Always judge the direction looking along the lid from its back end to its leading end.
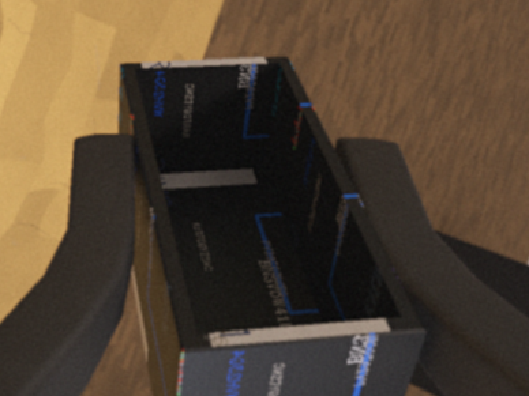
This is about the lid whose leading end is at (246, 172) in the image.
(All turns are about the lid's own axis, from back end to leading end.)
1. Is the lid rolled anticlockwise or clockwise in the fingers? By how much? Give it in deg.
7° clockwise
